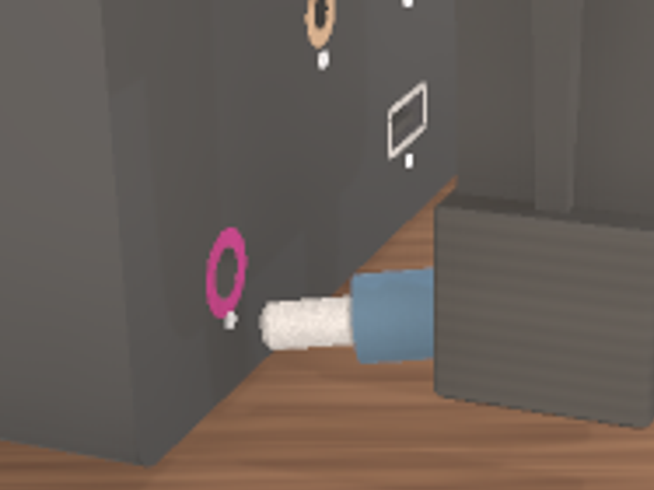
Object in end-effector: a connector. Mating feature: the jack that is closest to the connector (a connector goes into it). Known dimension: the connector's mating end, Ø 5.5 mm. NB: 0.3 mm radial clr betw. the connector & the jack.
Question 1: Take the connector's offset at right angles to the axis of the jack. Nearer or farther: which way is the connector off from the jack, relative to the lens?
Farther
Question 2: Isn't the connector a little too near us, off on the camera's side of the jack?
No
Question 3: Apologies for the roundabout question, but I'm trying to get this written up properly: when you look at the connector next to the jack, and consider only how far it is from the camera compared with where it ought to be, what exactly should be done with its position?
Move it closer to the camera
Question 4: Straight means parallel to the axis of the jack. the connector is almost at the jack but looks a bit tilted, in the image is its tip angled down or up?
its tip is angled down.
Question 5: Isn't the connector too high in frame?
No
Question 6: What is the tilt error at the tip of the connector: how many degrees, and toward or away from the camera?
12.7° toward the camera
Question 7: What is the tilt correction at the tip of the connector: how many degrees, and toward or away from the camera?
12.7° away from the camera
